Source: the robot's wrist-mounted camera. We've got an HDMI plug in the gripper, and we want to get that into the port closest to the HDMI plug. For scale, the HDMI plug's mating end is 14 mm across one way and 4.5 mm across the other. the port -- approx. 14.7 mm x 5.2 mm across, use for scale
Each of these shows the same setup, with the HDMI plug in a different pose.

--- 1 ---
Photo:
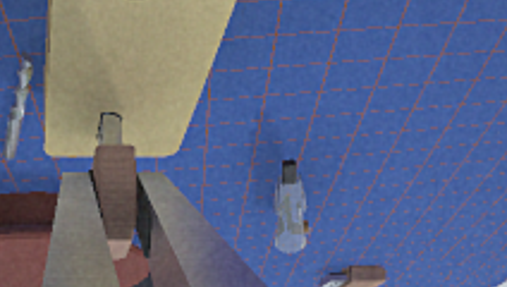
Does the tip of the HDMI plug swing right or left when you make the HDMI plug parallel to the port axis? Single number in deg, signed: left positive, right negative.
0
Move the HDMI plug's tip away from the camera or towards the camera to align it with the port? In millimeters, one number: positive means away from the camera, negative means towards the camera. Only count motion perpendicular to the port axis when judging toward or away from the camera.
0

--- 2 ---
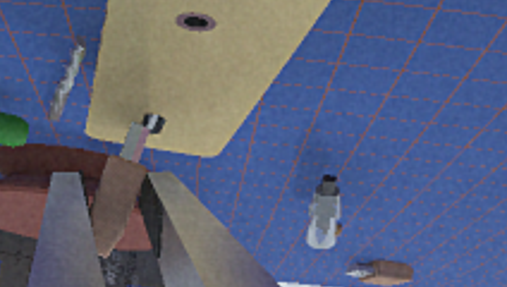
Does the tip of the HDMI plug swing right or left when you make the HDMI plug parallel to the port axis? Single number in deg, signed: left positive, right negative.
12
